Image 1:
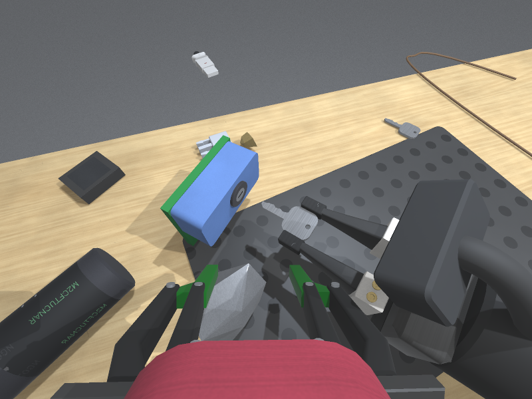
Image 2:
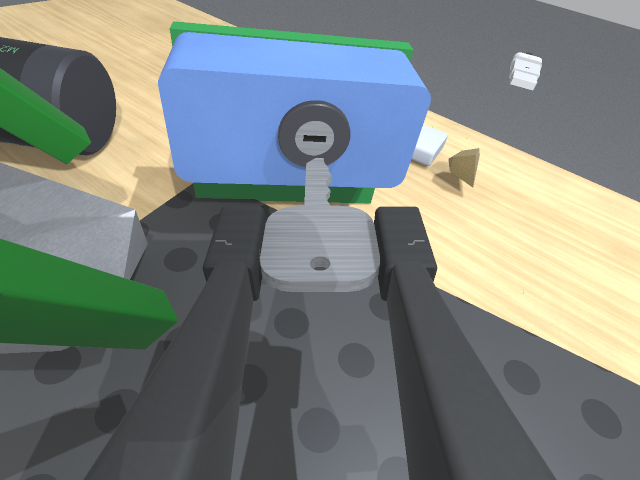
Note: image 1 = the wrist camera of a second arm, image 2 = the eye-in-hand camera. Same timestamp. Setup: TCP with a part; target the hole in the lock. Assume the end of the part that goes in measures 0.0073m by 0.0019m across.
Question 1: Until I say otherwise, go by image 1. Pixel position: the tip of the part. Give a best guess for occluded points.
[262, 202]
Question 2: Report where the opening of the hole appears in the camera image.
[240, 194]
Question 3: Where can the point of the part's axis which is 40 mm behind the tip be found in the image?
[304, 225]
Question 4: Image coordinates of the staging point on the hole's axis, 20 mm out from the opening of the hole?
[260, 204]
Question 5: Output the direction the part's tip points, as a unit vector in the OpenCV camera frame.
[-0.82, -0.43, 0.37]
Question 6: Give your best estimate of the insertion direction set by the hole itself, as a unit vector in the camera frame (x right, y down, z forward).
[-0.88, -0.41, 0.25]
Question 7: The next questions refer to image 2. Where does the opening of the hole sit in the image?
[314, 138]
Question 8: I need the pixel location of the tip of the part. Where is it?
[319, 160]
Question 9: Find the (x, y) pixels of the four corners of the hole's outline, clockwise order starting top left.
[303, 135], [326, 136], [325, 142], [303, 141]
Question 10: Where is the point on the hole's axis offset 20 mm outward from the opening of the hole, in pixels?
[320, 174]
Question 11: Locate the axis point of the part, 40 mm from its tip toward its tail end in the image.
[320, 258]
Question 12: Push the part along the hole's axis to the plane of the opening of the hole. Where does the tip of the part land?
[312, 119]
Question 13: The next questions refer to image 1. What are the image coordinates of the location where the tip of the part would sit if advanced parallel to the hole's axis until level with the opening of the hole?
[238, 191]
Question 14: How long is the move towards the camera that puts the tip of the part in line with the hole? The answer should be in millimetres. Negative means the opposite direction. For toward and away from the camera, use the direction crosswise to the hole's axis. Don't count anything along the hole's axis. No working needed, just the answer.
-7
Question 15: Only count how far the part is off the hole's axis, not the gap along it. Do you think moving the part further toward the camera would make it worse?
Yes
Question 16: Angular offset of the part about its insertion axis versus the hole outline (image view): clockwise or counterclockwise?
counterclockwise
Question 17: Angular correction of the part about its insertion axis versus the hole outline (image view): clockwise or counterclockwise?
clockwise
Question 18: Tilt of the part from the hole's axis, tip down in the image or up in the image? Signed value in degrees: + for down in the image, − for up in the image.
-3
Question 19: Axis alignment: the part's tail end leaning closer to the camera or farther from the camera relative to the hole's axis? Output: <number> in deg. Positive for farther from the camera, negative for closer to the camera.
-7
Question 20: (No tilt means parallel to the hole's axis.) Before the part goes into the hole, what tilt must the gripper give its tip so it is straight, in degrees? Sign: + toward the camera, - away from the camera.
+7°
